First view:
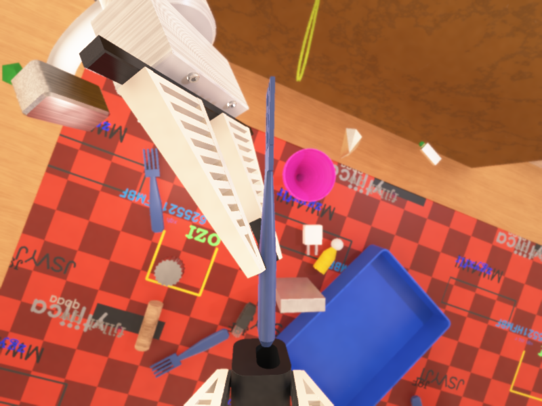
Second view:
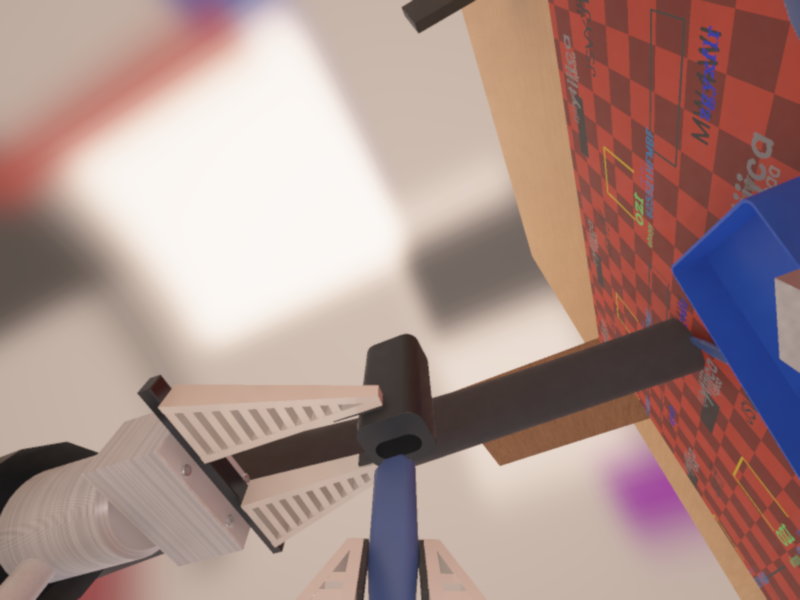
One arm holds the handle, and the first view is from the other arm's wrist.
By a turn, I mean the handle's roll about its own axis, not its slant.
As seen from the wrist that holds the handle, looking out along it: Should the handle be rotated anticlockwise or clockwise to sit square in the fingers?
Clockwise
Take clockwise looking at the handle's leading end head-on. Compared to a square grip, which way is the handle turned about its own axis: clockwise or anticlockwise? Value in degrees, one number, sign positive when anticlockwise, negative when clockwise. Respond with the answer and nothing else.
-25
